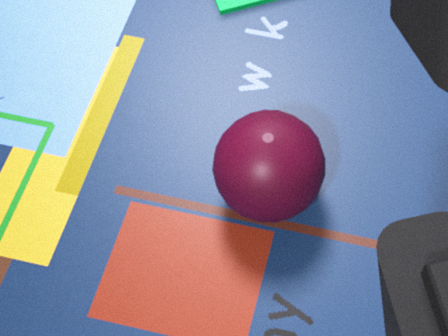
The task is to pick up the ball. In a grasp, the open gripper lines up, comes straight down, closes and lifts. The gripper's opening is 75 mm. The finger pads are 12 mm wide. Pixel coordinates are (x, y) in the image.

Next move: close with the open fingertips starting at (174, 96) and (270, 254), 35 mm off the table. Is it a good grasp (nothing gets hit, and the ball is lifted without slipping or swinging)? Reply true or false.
false
